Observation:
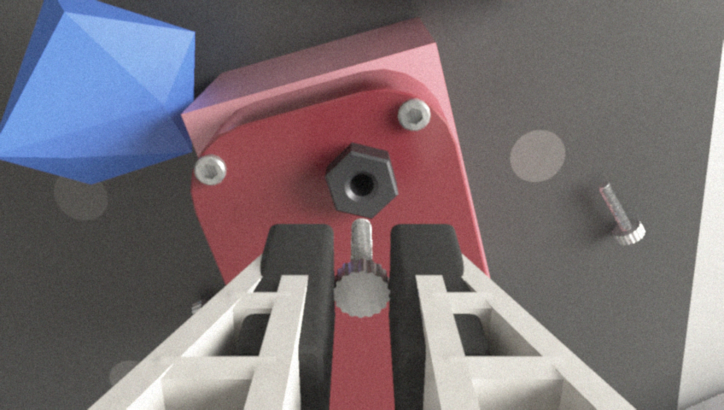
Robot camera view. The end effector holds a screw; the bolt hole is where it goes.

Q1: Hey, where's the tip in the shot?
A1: [361, 226]

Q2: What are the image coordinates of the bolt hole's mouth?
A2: [361, 186]

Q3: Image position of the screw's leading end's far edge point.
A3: [361, 235]

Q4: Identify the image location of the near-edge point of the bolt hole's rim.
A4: [361, 175]

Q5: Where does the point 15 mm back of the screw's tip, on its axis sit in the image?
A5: [361, 287]

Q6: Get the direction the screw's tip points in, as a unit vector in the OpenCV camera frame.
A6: [0.00, -0.49, 0.87]

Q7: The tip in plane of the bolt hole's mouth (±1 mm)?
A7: No

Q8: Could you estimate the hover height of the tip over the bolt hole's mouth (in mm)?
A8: 7.9 mm

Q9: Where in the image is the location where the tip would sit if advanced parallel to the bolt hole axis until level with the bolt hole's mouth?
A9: [361, 205]

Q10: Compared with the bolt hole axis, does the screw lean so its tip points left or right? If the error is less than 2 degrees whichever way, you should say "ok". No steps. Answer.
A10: ok

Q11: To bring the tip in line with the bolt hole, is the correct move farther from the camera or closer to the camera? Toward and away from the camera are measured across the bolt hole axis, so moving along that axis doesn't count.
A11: Closer

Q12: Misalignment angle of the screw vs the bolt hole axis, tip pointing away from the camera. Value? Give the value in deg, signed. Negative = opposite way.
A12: -6
